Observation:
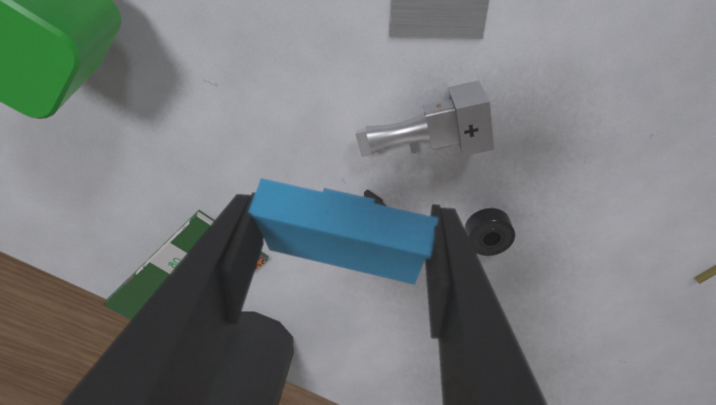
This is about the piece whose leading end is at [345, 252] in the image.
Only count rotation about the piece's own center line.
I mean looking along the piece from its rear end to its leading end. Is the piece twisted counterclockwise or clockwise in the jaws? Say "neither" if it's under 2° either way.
clockwise

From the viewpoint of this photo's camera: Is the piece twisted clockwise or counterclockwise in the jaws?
clockwise
